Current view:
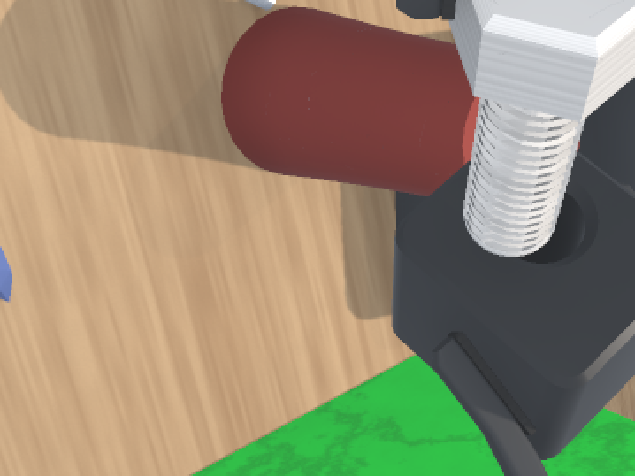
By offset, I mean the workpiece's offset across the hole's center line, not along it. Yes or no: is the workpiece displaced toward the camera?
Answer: Yes
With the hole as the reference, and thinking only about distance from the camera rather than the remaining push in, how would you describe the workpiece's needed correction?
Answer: Further from the camera
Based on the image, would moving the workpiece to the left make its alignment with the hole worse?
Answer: Yes
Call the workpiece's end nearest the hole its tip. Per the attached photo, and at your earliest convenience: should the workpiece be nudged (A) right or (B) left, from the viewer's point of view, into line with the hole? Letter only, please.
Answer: A
